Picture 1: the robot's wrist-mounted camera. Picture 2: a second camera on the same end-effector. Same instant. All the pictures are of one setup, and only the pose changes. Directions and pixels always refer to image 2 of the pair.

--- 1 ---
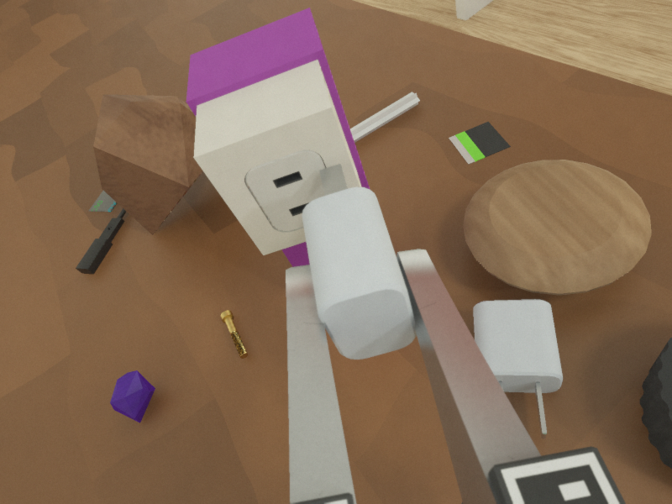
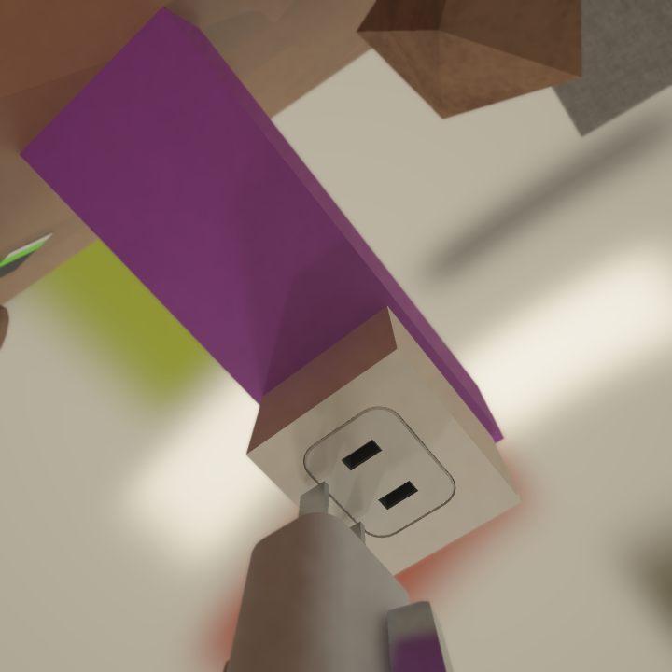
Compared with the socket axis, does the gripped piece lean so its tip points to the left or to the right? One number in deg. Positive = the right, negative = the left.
0
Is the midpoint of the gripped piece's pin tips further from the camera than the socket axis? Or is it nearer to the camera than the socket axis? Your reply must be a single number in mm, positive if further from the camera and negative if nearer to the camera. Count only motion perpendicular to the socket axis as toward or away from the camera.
+7.3
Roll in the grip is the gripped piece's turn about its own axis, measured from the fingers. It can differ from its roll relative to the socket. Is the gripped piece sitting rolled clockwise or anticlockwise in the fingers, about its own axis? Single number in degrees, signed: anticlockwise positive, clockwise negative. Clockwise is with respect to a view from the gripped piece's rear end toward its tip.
+13

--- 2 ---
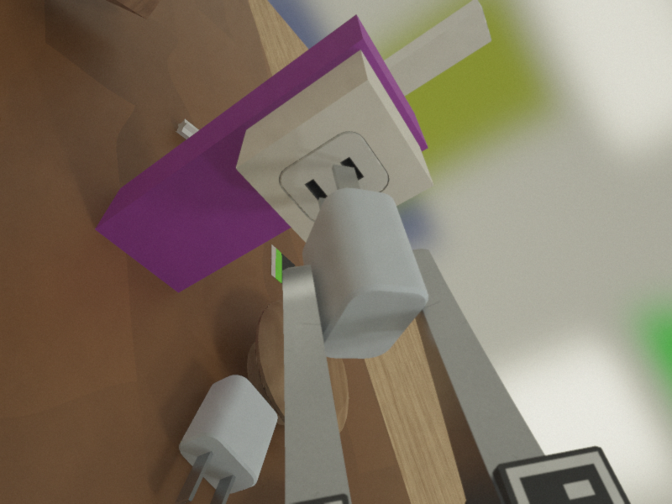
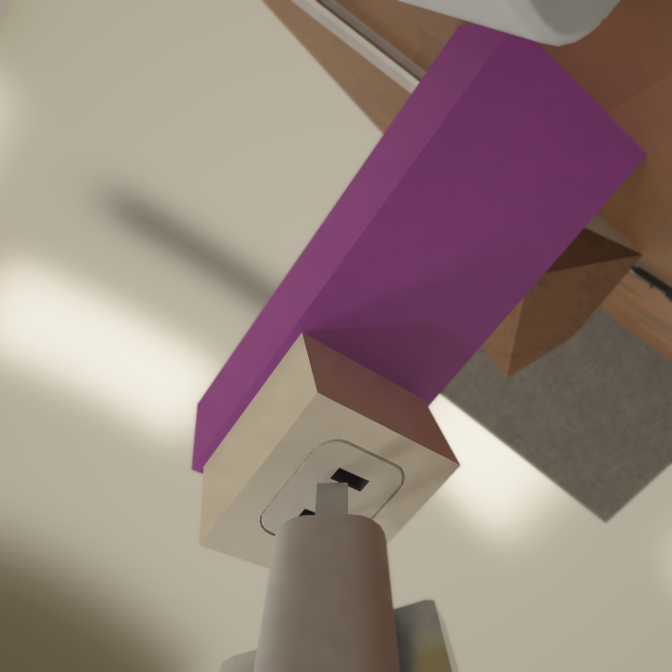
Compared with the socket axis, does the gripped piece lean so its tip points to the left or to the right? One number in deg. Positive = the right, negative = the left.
+9
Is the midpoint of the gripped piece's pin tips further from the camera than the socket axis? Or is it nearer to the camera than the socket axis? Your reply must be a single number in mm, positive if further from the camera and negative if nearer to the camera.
+0.3
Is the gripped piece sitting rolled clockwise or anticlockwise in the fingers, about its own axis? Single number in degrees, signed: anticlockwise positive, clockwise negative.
-21

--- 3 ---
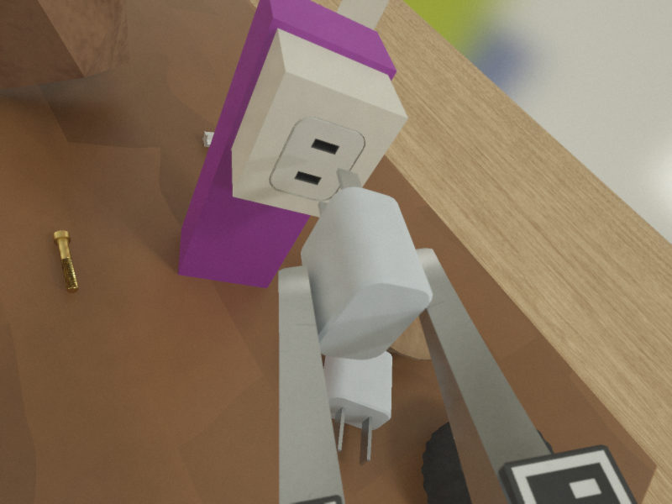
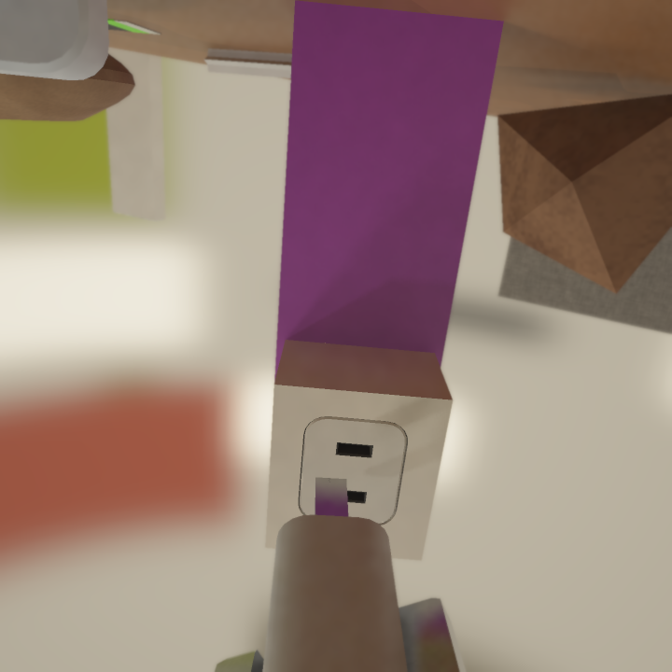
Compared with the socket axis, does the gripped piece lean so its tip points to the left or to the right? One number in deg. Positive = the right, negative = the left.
-2
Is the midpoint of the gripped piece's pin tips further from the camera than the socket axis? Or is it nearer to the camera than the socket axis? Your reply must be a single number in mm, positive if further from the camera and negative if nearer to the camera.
0.0
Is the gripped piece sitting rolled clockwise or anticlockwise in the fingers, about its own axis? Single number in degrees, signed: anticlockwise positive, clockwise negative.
-28

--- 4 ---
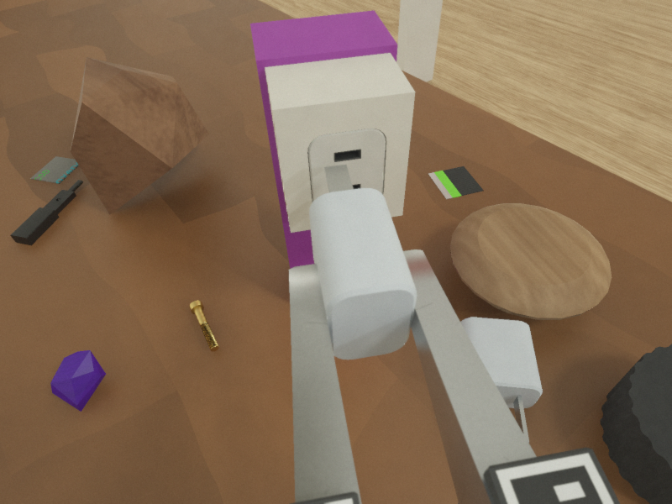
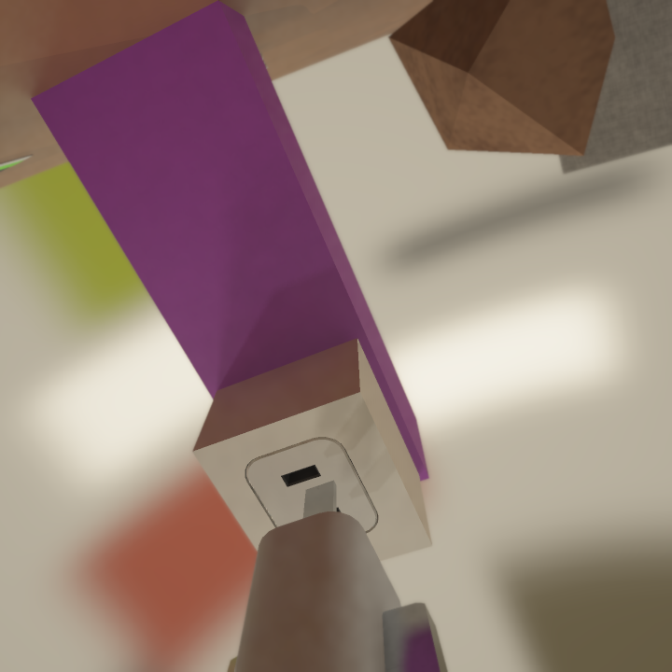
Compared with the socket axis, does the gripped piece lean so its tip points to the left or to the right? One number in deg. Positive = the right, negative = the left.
0
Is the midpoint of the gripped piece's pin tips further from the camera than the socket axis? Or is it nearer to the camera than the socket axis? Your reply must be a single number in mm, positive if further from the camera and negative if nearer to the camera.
-1.4
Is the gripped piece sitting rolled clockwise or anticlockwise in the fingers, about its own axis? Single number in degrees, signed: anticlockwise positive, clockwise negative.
0
